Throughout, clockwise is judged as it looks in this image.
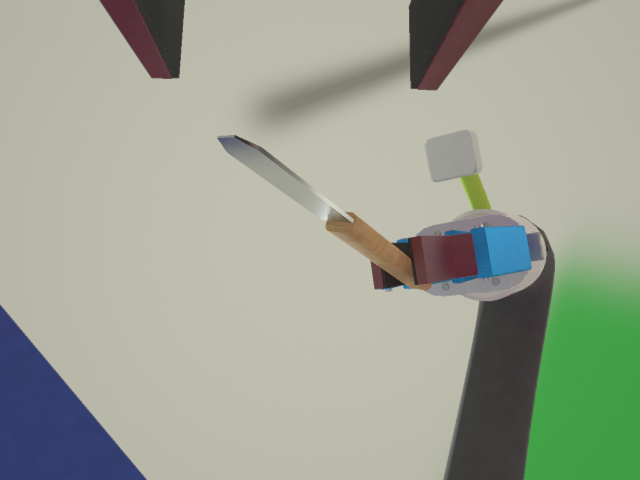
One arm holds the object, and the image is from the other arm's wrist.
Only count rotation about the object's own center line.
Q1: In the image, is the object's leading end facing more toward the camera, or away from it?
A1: toward

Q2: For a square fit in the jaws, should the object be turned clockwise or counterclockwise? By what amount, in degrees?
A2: 16 degrees counterclockwise
